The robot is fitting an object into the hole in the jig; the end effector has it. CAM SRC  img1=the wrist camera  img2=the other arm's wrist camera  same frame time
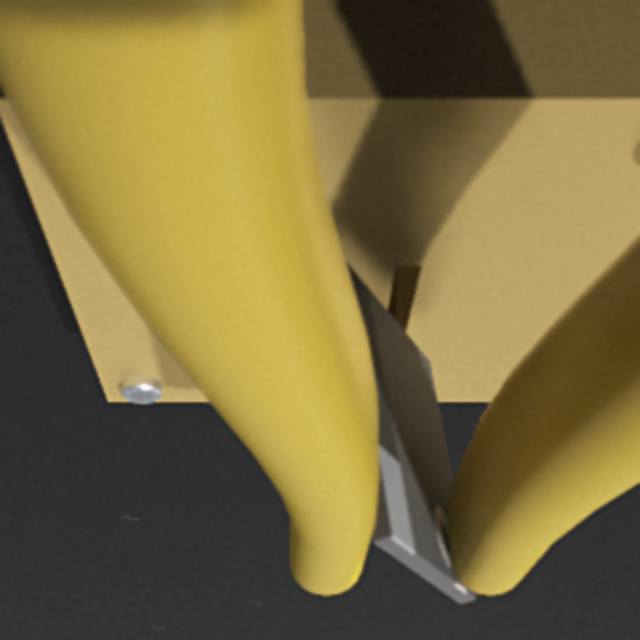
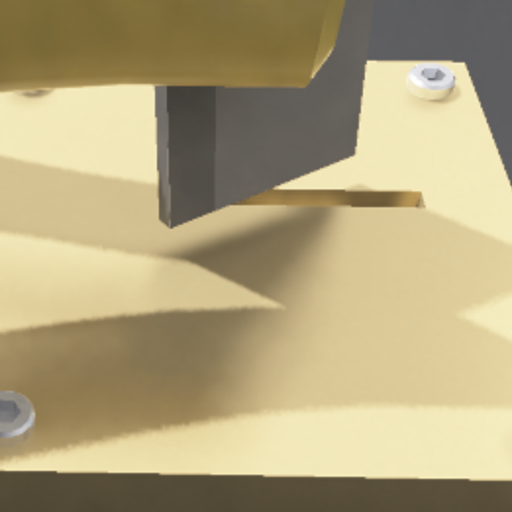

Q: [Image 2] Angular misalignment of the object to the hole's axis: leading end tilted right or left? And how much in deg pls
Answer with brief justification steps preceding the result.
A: Leading end at (259, 188)
10 mm back along its center line: (263, 101)
If it were straight, that would be at (275, 107)
The difference has a component of 13.3 px left
At about 10.0 px/mm, that's 13.3 / 10.0 = 1.3 mm
Its tail end leans asin(1.3 / 10) = 7° that way, so its leading end points right
Answer: Right, 7 degrees

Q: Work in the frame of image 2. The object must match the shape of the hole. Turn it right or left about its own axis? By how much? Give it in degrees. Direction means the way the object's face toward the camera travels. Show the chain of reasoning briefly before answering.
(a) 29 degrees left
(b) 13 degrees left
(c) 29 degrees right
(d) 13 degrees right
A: Across its leading end, its midline runs from (164, 225) to (349, 152)
Matched to the hole, that would run from (148, 196) to (372, 179)
So it's rolled about 29° right
Answer: a

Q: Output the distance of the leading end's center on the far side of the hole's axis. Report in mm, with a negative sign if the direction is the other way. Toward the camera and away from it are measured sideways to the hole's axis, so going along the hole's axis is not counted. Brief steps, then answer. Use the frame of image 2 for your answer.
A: Image 2: leading end at (259, 188), hole at (312, 197)
Image 1: leading end at (383, 317), hole at (396, 322)
Let g be the gap along the axis, d the offset away from image 2's camera, and s the offset to the right in image 2
s ≈ -5.9 mm
In image 2 it looks -0.1 mm out along the axis: 0.79 g + 0.61 d + 0.02 s = -0.1
In image 1 it looks -1.6 mm across the axis (right is positive): 0.93 d - 0.36 s = -1.6
Solving: g = 3.1 mm, d = -4.0 mm
Answer: -4.0

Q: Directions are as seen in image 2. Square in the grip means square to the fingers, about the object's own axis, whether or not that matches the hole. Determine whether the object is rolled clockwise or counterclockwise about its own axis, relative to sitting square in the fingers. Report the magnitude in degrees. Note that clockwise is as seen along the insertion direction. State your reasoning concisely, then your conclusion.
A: Across its leading end, its midline runs from (164, 225) to (349, 152)
Square in the fingers, that would run from (148, 196) to (372, 180)
So it's rolled about 29° counterclockwise
Answer: Counterclockwise, 29 degrees

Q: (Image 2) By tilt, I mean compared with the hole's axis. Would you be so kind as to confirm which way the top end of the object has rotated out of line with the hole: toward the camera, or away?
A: Away

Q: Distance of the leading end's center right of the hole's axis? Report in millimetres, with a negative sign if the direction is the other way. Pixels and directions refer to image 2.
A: -5.9

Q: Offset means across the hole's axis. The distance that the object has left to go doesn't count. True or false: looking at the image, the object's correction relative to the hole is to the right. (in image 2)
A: True

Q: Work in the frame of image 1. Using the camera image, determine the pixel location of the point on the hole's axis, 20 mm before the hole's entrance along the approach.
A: (401, 476)

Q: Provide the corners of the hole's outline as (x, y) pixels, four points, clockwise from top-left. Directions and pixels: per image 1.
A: (396, 266), (422, 266), (397, 368), (375, 368)

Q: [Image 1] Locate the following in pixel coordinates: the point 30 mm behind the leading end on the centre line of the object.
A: (426, 556)

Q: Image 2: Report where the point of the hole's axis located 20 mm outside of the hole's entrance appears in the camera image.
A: (354, 31)

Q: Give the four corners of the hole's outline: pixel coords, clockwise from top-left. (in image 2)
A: (201, 187), (421, 191), (426, 207), (202, 204)

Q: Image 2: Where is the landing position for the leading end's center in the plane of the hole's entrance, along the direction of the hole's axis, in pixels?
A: (254, 210)

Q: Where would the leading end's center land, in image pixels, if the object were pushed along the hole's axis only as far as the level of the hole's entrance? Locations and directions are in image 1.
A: (382, 293)
